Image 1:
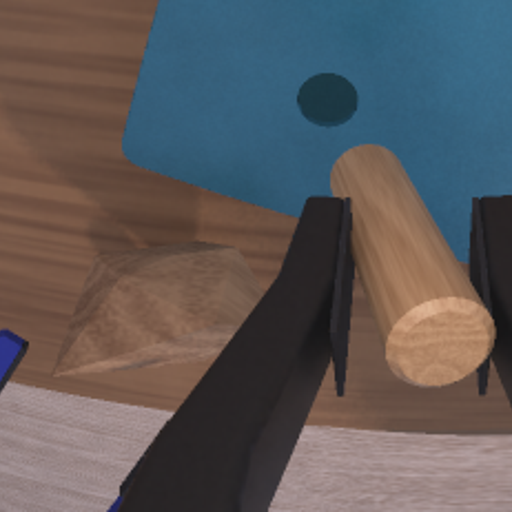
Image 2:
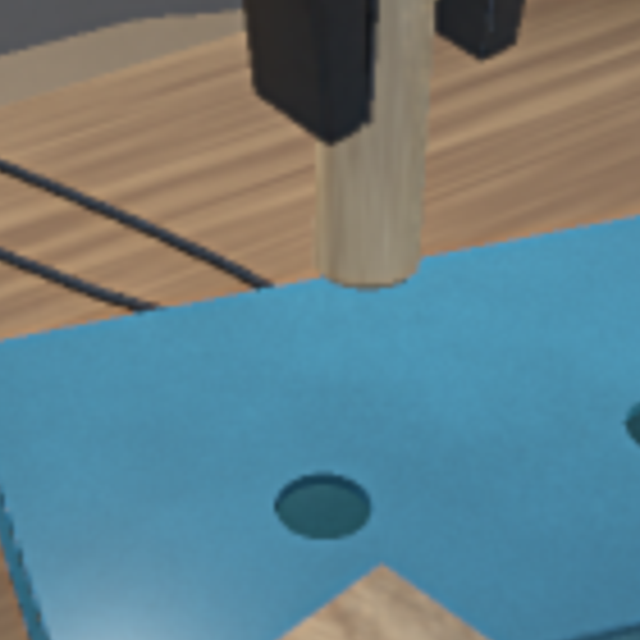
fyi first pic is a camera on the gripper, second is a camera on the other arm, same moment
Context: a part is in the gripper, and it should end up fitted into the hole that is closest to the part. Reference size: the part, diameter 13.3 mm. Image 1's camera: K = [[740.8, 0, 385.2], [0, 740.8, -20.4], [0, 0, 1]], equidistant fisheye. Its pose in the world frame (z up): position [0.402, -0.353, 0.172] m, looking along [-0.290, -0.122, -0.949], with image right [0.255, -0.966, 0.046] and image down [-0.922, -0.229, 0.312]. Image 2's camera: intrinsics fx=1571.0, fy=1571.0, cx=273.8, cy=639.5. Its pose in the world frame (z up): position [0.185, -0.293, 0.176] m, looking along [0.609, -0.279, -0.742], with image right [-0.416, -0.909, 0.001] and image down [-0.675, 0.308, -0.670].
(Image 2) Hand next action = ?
Tilt the part's rear end 13° closer to the camera, pivoting on its tip. Move the part 4 mm left and 7 mm closer to the camera. Then push it straight in.
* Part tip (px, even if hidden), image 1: x=365, y=176
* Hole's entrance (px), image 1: x=327, y=100
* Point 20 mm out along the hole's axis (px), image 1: x=325, y=147
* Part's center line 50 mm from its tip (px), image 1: x=436, y=333
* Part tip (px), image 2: x=365, y=273
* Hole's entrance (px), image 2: x=323, y=506
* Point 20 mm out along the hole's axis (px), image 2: x=327, y=393
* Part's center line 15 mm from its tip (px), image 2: x=370, y=154
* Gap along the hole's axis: 34 mm
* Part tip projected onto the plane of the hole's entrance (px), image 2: x=355, y=475
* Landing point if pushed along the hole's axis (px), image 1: x=362, y=91
